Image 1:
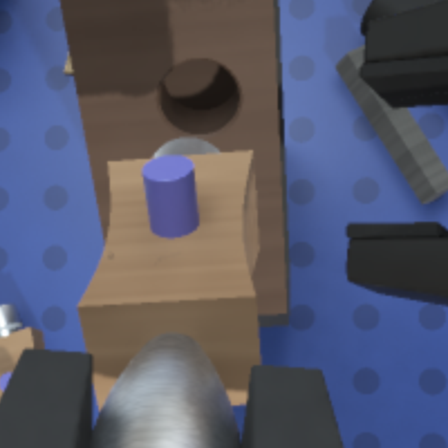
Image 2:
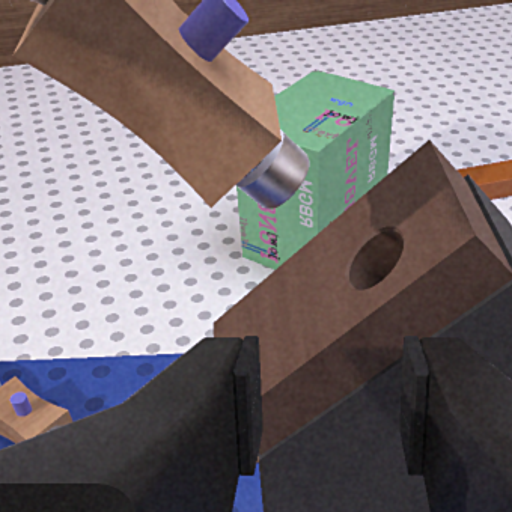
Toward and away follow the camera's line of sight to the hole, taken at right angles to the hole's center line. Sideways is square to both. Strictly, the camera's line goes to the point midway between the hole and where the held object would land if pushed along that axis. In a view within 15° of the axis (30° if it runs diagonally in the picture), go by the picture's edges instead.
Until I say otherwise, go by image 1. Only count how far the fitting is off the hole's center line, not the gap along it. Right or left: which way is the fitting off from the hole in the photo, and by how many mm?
Left, 0.7 mm

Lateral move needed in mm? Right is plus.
0.7 mm
